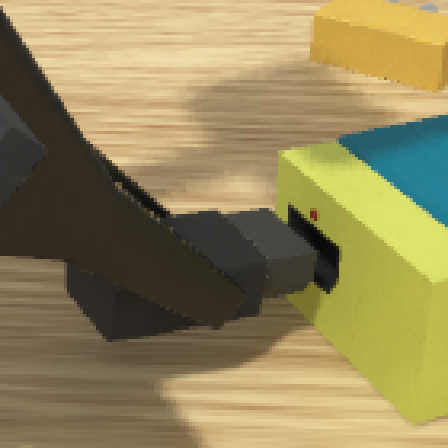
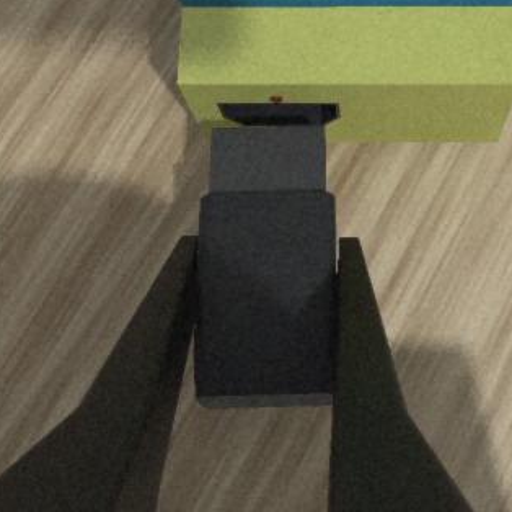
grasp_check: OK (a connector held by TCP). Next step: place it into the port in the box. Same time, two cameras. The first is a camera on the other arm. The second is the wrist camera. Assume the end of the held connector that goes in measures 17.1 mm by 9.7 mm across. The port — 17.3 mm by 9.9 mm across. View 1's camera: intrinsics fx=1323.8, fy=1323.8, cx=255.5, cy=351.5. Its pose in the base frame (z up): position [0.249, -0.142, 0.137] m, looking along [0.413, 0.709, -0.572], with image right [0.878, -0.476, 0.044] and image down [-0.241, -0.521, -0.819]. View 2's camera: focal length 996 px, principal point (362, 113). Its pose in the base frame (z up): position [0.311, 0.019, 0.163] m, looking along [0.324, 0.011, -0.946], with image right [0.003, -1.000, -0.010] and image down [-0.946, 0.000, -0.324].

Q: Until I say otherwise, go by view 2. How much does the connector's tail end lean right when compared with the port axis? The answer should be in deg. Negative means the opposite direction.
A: +1.2
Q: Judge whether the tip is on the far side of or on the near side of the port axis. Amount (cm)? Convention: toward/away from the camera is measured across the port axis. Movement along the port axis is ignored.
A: far side, 0.02 cm
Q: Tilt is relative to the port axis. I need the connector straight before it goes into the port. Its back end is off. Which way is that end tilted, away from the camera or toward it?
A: Toward the camera.
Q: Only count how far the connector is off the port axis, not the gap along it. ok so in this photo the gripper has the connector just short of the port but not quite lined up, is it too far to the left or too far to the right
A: too far to the left
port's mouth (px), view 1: (312, 252)
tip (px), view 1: (289, 252)
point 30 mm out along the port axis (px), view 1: (161, 288)
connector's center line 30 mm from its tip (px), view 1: (140, 278)
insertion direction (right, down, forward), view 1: [0.88, -0.24, 0.41]
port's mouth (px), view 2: (281, 114)
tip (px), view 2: (270, 138)
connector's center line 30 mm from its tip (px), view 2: (268, 332)
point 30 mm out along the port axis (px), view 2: (275, 308)
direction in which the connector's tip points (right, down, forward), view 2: [-0.03, -0.91, 0.41]
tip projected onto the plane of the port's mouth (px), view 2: (271, 114)
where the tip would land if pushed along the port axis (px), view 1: (307, 248)
